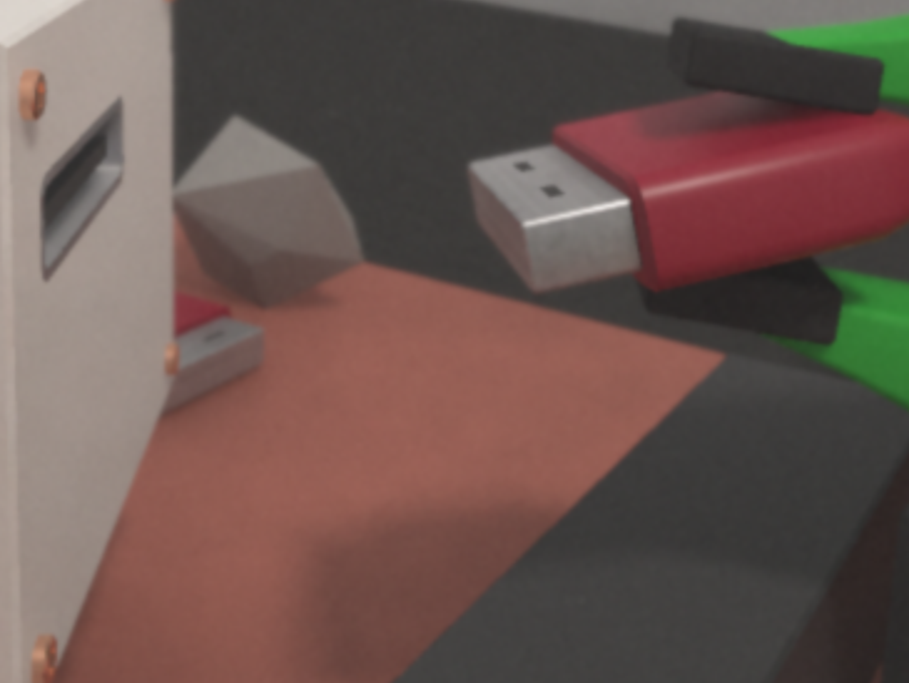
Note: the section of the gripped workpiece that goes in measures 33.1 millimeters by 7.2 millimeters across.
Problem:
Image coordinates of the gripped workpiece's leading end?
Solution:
(497, 222)

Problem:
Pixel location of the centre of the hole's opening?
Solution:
(86, 179)

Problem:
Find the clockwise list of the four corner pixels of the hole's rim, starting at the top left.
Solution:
(120, 104), (121, 171), (44, 272), (43, 188)

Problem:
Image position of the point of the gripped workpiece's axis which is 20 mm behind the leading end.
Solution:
(681, 181)

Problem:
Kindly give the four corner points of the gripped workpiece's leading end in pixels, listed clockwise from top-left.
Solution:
(466, 162), (521, 220), (535, 297), (478, 223)

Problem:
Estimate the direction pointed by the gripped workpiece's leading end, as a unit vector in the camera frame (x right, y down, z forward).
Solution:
[-0.97, 0.19, -0.11]

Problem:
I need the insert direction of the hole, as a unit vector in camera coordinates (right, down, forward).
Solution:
[-1.00, -0.01, -0.01]

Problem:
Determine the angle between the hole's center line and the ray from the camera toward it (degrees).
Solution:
77.4

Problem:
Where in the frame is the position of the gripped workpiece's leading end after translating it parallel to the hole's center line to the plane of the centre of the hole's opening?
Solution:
(93, 217)

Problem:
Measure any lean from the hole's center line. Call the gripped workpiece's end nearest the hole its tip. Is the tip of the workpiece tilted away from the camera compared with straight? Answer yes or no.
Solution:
no

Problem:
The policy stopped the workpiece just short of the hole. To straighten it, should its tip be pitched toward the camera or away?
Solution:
Its tip should be pitched away from the camera.

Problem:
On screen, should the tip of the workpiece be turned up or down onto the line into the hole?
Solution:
up

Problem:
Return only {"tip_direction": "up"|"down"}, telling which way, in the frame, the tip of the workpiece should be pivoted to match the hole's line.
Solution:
{"tip_direction": "up"}

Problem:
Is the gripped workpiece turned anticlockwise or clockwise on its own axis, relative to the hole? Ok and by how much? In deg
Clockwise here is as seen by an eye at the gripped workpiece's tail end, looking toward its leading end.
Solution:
5.2° clockwise

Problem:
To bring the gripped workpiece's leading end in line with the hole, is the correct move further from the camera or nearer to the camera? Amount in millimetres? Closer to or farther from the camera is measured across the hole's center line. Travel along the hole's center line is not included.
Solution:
4.0 mm nearer

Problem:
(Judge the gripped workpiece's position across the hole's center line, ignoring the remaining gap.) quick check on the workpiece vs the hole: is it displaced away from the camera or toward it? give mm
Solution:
away from the camera, 4.0 mm
